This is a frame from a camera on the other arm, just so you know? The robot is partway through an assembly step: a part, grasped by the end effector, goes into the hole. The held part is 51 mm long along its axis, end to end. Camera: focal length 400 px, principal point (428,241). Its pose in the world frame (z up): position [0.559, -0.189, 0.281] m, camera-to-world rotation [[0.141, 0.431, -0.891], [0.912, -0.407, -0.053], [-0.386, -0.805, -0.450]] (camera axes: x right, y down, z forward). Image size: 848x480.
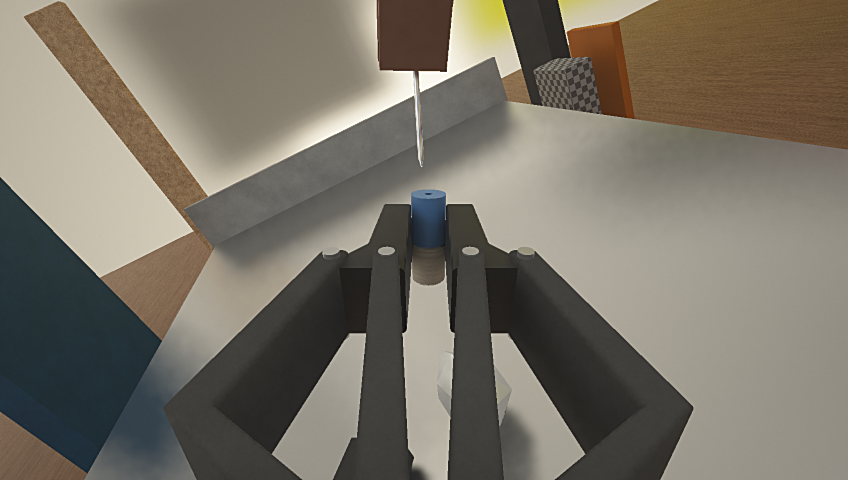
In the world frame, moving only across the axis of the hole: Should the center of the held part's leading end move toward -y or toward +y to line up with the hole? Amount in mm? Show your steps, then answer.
Move to the right ≈ 2.4 mm, along [0.13, 0.91, -0.39]
Move away from the viewer ≈ 0.7 mm, along [-0.99, 0.10, -0.11]
y: 2.4 × 0.91 + 0.7 × 0.1 = 2.3 mm
Answer: +y, 2.3 mm
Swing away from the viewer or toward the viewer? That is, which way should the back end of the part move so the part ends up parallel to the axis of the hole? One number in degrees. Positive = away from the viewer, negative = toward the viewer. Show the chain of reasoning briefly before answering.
If it were straight, the part would be seen about 78° from end-on
It's seen about 94° from end-on
Its back end leans 94 - 78 = 16° away from the viewer, so its tip points toward the viewer
Answer: -16
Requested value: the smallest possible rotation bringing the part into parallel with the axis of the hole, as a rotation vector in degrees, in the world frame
[-1, 15, -6]
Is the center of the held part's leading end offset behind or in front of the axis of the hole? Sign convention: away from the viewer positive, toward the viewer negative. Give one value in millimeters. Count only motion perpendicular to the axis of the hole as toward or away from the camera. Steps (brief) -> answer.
Tip at (421,167), hole at (428,193)
Gap along the axis ≈ 9.8 mm
Pushed straight in, it lands at (421,194)
Its miss has a component of 0.5 px toward the viewer
Scale that way ≈ 0.74 px/mm
Offset = 0.5 / 0.74 = 0.7 mm
Answer: -0.7
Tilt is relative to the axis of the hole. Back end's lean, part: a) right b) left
b
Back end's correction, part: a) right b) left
a
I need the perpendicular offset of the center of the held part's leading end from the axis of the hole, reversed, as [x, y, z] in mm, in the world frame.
[-0.3, 2.3, -1.0]
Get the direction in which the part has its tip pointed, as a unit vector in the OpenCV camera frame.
[0.06, 0.99, 0.12]
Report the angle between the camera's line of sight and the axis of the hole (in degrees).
75°
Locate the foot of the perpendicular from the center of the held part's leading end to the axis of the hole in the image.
(428,166)
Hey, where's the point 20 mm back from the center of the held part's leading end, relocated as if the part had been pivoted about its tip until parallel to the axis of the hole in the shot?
(421,107)
